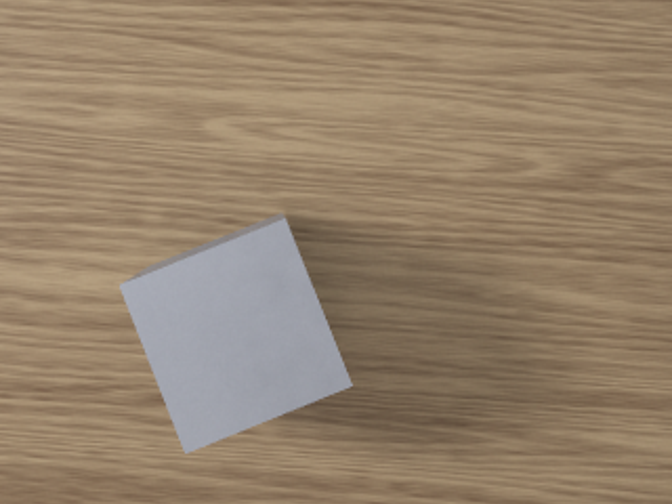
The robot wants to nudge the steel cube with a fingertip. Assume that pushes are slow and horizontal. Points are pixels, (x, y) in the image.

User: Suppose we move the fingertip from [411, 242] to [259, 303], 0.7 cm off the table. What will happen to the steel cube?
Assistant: It slides along with almost no turn.
